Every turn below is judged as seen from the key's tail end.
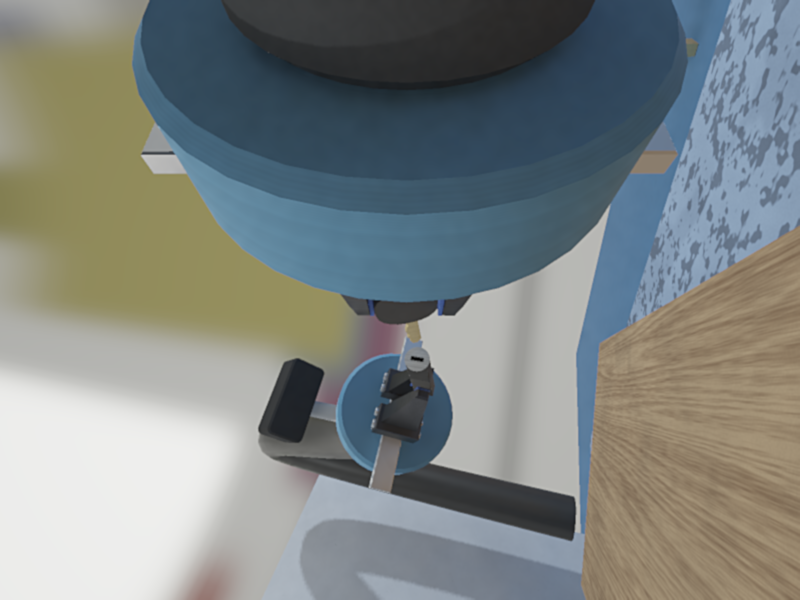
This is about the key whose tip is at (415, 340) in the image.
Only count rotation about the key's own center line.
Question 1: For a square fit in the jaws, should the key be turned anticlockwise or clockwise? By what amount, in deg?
10.3° clockwise
